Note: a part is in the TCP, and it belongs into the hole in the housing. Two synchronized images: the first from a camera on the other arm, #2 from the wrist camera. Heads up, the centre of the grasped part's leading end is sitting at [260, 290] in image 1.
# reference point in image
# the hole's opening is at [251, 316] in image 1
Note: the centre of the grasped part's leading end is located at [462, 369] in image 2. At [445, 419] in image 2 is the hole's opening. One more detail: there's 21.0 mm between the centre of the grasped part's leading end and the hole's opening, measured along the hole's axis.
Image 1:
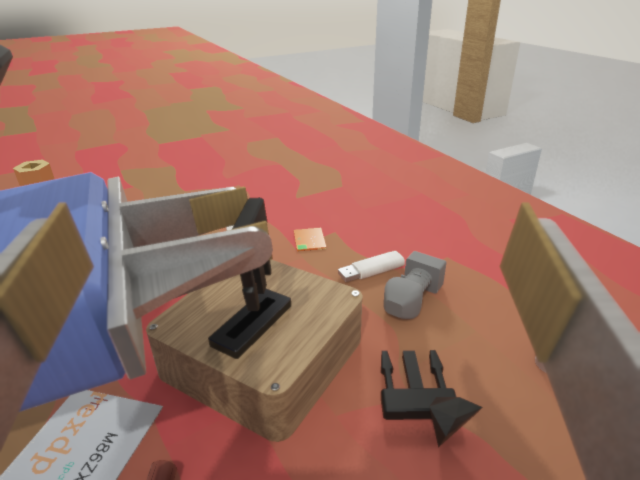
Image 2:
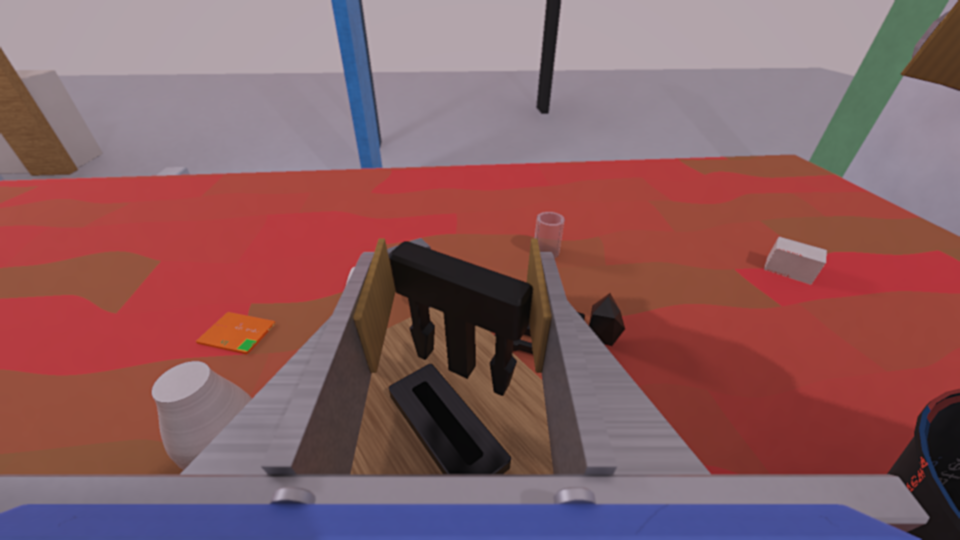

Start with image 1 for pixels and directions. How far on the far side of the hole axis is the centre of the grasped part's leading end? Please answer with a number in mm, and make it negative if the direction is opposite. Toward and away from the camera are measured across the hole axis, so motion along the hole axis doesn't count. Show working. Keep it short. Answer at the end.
Image 1: lower end at [260, 290], hole at [251, 316]
Image 2: lower end at [462, 369], hole at [445, 419]
Let g be the gap along the axis, d the offset away from image 1's camera, and s the offset to the right in image 1
s ≈ 6.0 mm
In image 1 it looks 12.7 mm out along the axis: 0.76 g + 0.64 d - 0.01 s = 12.7
In image 2 it looks 6.7 mm across the axis (right is positive): -0.95 d + 0.31 s = 6.7
Solving: g = 21.1 mm, d = -5.1 mm
=> -5.1
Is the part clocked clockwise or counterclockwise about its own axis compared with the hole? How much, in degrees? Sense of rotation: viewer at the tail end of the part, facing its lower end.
counterclockwise, 24°
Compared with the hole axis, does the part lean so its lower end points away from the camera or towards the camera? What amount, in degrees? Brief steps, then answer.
If it were straight, the part would be seen about 53° from end-on
It's seen about 53° from end-on
Its tail end leans 53 - 53 = 0°
=> 0°
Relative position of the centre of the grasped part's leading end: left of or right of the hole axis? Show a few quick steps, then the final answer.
Lower end at [260, 290], hole at [251, 316]
Gap along the axis ≈ 21.0 mm
Pushed straight in, it lands at [263, 321]
Its miss has a component of 11.2 px right
Scale that way ≈ 1.88 px/mm
Offset = 11.2 / 1.88 = 6.0 mm
=> right
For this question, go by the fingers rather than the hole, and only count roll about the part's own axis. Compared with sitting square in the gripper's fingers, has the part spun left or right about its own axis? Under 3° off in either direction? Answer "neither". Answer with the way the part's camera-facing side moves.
left
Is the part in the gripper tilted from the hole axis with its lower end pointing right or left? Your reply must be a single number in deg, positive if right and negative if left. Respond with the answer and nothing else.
4
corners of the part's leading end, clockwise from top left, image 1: [261, 271], [272, 271], [258, 311], [247, 310]
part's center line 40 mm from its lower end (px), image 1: [247, 222]
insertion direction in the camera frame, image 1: [0.02, 0.85, 0.52]
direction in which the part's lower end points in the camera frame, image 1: [0.08, 0.84, 0.53]
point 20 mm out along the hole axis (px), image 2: [442, 383]
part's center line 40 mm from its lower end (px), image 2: [457, 278]
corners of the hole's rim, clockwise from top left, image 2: [410, 388], [425, 380], [485, 454], [468, 467]
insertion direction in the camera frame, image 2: [-0.01, 0.80, 0.60]
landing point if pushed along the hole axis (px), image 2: [463, 407]
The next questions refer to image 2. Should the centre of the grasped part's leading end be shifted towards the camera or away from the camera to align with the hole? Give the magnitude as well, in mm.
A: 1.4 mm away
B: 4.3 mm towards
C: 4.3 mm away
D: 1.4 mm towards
B
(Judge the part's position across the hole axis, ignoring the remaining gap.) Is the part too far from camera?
Yes
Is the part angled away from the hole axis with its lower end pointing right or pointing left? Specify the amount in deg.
right, 1°
